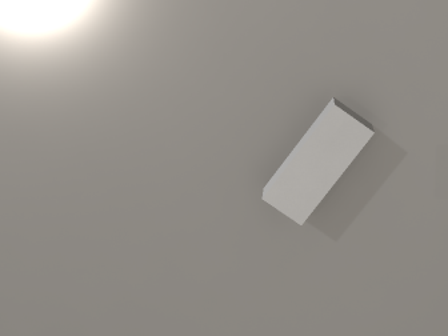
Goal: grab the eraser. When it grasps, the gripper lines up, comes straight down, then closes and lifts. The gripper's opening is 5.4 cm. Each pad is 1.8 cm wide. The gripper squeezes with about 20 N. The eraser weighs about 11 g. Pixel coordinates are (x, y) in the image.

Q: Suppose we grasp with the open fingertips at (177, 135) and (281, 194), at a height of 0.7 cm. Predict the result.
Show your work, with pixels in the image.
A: Way in: a finger hits the eraser at (305, 189).
Answer: A finger hits the eraser on the way in.
